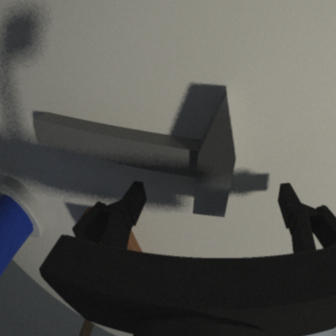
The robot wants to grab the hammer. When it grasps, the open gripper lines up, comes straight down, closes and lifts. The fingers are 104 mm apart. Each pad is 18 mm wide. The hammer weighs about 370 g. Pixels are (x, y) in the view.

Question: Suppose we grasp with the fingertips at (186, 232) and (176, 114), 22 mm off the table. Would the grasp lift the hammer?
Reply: No.
